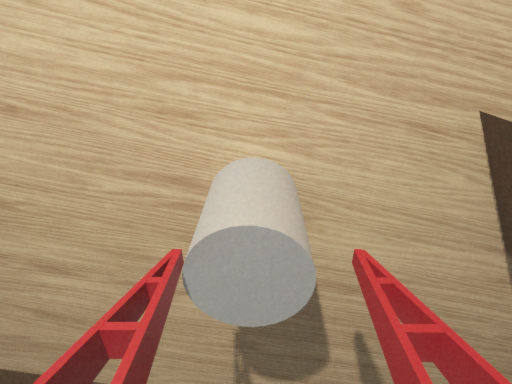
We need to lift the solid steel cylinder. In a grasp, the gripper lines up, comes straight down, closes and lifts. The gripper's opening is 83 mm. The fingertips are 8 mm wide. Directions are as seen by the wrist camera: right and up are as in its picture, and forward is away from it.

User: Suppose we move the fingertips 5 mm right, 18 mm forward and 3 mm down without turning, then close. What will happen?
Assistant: A finger hits the solid steel cylinder on the way in.

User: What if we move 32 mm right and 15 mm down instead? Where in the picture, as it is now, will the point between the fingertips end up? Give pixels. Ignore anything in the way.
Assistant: (333, 287)

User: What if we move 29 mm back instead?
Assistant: (270, 271)

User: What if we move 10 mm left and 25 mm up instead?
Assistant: (247, 205)

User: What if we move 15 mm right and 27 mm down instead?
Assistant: (297, 310)
